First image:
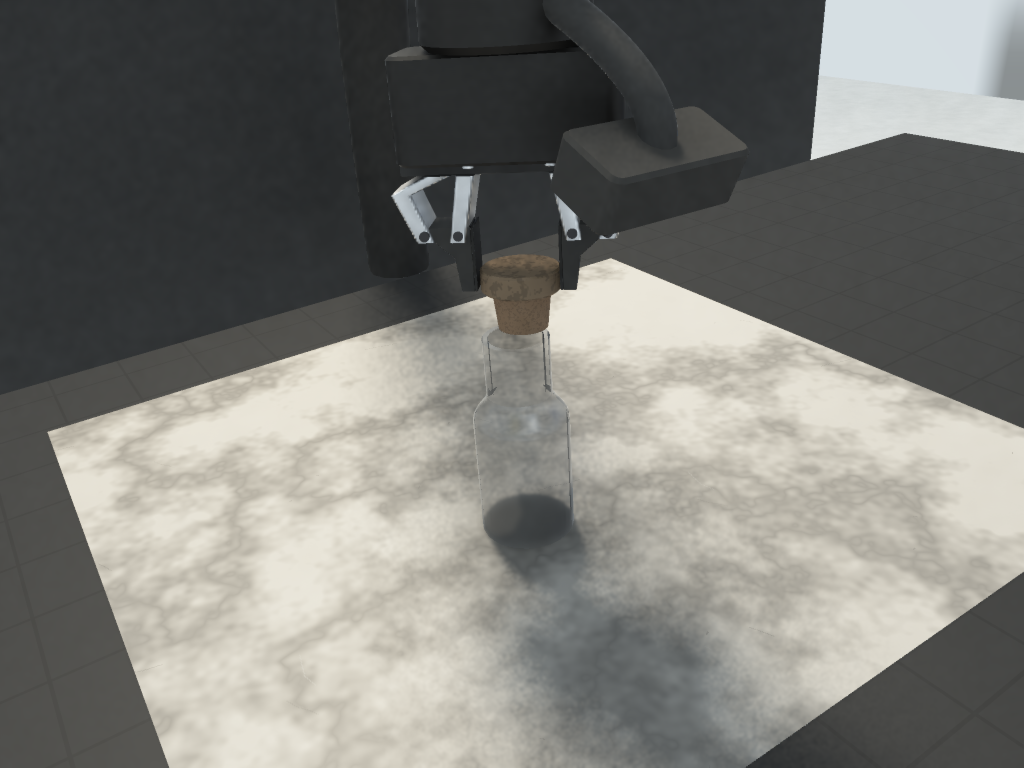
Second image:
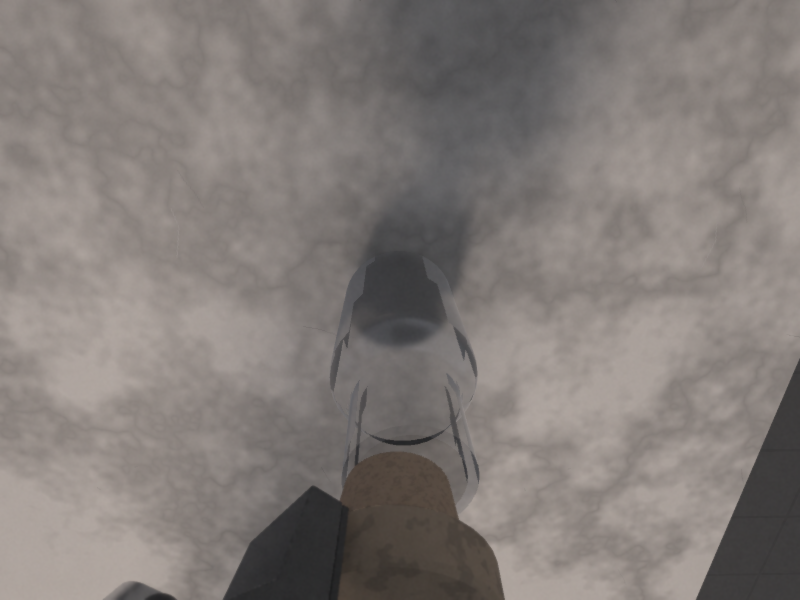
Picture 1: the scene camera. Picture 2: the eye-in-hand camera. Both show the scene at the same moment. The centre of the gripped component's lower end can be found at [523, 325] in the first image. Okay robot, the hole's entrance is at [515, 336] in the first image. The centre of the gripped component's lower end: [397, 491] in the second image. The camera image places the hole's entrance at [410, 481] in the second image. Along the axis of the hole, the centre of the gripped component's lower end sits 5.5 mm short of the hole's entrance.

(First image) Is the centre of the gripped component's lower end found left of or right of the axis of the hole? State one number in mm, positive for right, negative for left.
+4.0

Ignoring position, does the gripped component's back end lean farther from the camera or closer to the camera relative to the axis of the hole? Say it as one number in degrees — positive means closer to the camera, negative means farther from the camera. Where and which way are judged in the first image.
-3

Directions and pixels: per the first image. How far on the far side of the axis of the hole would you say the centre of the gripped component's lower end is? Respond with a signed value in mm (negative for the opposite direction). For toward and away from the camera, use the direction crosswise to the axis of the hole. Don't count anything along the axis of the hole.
-0.2
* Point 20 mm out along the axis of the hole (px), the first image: [512, 297]
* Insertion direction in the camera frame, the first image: [0.06, 0.88, 0.47]
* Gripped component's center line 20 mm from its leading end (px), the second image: [395, 582]
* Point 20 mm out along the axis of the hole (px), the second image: [416, 560]
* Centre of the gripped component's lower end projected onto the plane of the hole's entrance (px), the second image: [396, 473]
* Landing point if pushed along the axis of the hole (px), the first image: [524, 336]
